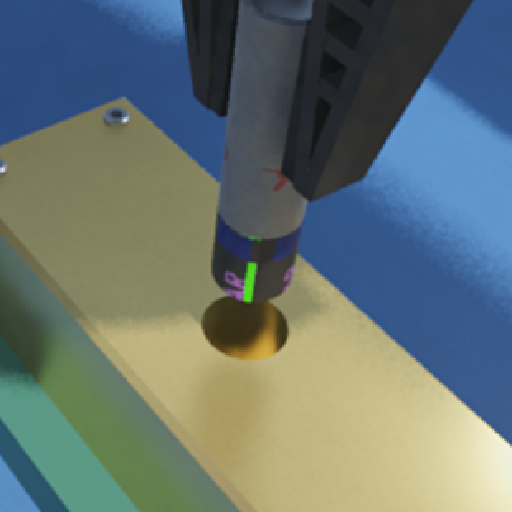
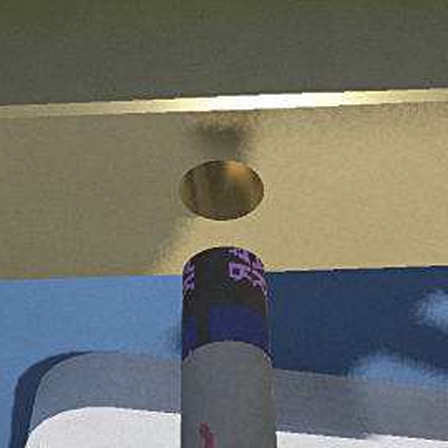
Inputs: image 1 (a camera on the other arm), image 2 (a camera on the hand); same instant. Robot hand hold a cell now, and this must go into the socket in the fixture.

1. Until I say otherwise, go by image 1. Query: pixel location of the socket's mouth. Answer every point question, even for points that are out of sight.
[245, 326]
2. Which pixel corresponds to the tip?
[251, 271]
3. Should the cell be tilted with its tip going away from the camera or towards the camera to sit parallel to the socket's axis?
Towards
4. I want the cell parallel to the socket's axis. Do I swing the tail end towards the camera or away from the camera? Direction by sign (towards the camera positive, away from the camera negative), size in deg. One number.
-4
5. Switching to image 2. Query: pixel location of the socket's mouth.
[221, 191]
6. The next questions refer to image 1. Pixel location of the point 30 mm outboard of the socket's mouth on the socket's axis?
[272, 158]
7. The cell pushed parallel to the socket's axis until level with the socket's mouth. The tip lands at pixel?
[242, 330]
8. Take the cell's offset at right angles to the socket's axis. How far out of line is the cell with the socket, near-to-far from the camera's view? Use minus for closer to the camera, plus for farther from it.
-1 mm
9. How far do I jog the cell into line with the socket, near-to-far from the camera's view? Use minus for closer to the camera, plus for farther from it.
+1 mm
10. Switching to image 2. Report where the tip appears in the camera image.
[223, 270]
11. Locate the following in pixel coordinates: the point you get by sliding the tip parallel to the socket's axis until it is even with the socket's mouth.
[224, 195]
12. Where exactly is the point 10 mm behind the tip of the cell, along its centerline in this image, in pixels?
[225, 349]
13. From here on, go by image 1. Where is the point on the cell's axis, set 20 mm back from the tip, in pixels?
[268, 160]
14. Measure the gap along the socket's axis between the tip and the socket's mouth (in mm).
12
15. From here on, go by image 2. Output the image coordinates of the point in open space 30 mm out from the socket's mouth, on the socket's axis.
[217, 419]
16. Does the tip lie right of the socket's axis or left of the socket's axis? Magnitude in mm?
0 mm
